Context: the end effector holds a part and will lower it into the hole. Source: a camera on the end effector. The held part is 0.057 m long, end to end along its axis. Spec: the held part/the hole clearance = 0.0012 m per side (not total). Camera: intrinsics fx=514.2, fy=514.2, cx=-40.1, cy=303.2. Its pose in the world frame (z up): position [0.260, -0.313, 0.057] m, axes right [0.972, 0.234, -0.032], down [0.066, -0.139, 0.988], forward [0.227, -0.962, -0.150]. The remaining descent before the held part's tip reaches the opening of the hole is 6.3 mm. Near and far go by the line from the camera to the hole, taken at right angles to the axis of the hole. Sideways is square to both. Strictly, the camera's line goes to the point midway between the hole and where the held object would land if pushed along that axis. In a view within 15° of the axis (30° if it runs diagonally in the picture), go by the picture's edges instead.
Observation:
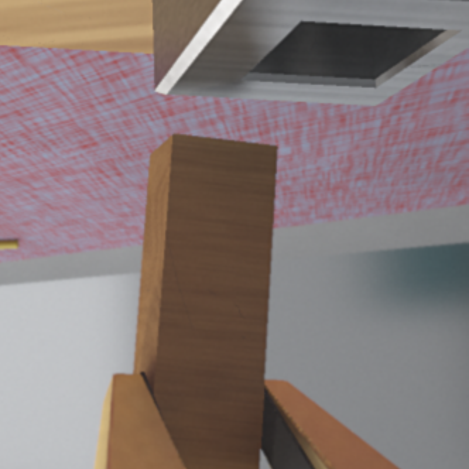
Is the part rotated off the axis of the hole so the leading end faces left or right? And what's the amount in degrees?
Right, 6°
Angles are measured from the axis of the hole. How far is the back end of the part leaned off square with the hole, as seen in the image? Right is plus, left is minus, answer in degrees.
-6°
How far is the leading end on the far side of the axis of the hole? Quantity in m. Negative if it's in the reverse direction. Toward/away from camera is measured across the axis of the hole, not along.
0.007
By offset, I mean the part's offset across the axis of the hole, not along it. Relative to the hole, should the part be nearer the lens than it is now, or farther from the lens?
Nearer
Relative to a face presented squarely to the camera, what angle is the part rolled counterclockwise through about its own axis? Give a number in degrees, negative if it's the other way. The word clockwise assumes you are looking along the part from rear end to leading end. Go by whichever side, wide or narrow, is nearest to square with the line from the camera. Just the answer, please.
-27
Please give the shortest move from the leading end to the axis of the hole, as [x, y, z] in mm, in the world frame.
[6.9, 17.3, 0.0]
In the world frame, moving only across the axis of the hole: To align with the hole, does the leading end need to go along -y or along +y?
+y
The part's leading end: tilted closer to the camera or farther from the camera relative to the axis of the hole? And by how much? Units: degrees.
Closer, 1°
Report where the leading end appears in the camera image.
(210, 148)
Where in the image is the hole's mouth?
(342, 57)
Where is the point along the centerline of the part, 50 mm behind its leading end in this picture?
(190, 459)
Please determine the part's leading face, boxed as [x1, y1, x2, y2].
[149, 132, 278, 164]
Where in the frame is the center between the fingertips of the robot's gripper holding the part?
(191, 388)
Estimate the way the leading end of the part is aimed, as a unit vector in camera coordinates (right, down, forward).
[0.10, -0.99, 0.08]
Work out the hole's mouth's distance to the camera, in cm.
9.3 cm
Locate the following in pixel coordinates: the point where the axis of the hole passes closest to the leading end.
(345, 100)
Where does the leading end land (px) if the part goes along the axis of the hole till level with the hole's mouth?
(209, 113)
